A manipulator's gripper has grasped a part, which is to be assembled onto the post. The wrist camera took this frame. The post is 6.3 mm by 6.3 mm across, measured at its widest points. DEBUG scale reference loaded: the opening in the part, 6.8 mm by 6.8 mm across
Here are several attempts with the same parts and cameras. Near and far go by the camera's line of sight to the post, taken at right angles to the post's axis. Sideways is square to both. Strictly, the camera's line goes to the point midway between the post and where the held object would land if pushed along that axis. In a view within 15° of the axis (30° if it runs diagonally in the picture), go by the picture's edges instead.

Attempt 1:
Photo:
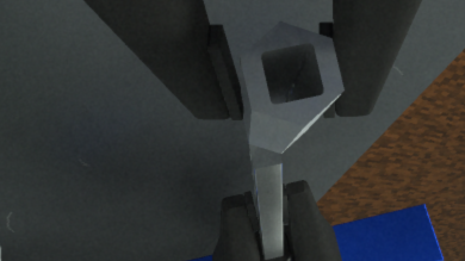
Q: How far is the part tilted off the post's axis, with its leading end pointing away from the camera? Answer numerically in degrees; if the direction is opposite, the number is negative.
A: 22
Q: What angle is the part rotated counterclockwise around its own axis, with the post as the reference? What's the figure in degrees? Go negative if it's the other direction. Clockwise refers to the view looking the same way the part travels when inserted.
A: 1
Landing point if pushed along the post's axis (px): (274, 151)

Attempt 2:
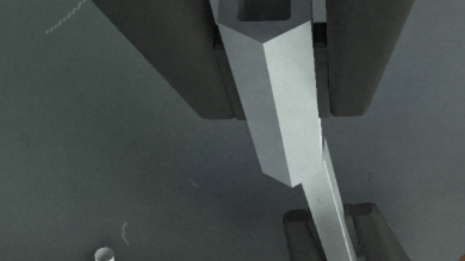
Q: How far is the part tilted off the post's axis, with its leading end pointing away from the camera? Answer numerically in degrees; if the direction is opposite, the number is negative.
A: 12
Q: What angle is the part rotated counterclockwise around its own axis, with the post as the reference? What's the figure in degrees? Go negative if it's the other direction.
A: 0
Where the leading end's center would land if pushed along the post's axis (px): (294, 160)

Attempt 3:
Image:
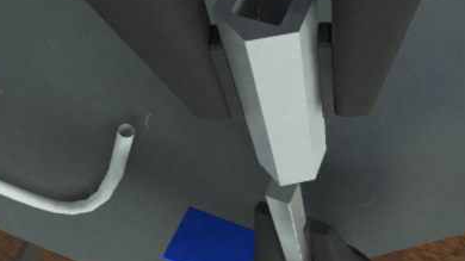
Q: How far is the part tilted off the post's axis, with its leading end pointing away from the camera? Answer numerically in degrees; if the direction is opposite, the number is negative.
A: 0
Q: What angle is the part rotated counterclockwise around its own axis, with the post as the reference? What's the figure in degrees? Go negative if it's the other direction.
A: 3
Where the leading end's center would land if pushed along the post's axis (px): (300, 196)

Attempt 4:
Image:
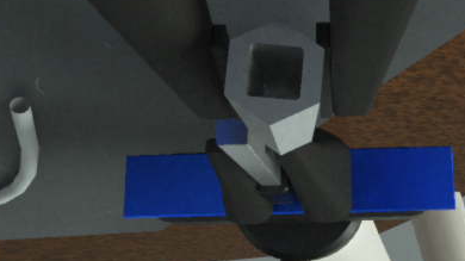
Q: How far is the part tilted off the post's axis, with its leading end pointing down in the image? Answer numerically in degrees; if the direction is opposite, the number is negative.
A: -5
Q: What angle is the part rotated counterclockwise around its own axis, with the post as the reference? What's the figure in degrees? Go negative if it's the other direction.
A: -6
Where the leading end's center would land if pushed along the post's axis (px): (284, 123)

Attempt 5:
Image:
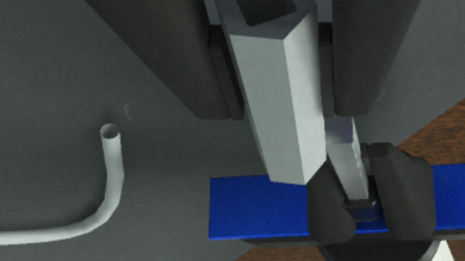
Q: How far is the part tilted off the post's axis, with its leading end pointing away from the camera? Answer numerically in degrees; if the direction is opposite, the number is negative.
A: -8
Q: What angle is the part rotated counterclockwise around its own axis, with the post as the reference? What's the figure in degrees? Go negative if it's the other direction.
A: 22
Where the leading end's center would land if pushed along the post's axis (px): (294, 158)

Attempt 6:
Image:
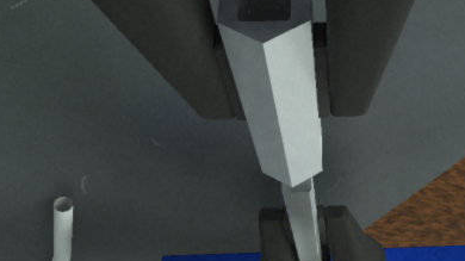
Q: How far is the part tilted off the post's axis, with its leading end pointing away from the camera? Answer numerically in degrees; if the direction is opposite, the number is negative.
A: 0
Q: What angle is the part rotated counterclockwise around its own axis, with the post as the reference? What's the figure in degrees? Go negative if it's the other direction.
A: 0
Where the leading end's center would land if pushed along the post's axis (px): (296, 178)

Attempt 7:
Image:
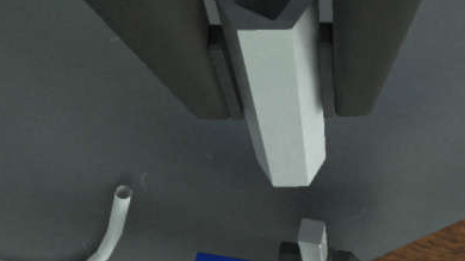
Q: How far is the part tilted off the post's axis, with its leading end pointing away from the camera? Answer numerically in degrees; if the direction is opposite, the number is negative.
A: -2
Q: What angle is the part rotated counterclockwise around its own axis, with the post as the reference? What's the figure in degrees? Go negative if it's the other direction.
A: -19
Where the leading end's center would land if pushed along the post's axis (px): (304, 228)

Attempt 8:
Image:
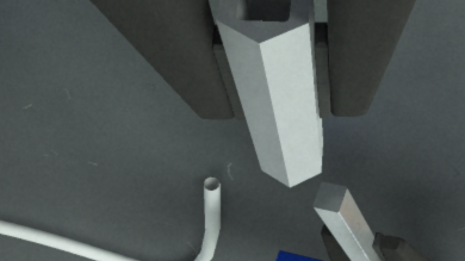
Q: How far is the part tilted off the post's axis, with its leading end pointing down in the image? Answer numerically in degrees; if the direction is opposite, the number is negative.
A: -5
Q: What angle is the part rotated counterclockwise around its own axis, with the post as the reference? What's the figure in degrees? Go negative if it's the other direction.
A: 15
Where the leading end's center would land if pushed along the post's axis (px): (317, 192)
